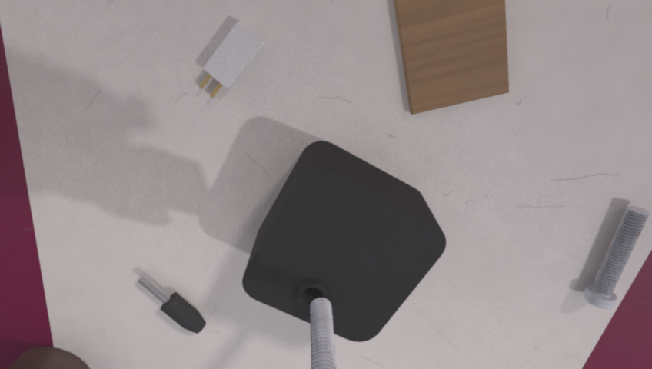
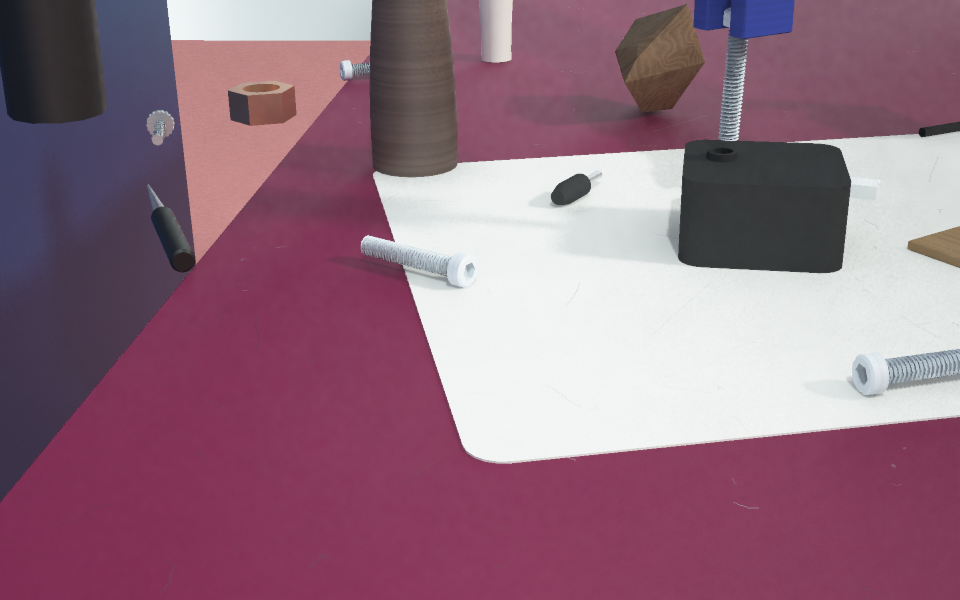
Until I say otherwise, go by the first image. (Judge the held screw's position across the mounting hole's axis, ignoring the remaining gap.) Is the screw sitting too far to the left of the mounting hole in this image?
No
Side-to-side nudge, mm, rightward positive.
-3 mm
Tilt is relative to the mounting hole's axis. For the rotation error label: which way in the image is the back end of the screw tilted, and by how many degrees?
Right, 3°
